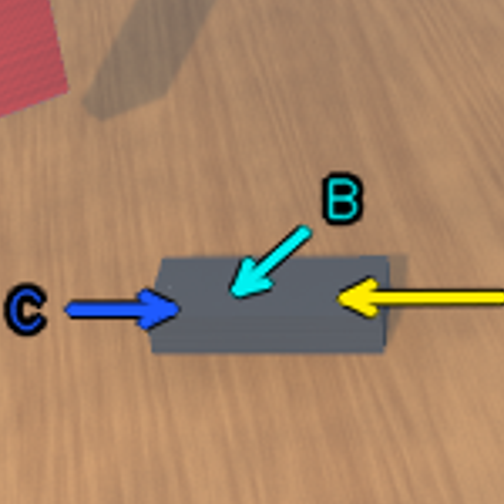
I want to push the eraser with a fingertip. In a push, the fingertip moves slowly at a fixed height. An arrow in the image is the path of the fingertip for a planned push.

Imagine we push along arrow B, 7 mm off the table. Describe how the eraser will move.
It slides, and turns counterclockwise by about 30° (seen from above).
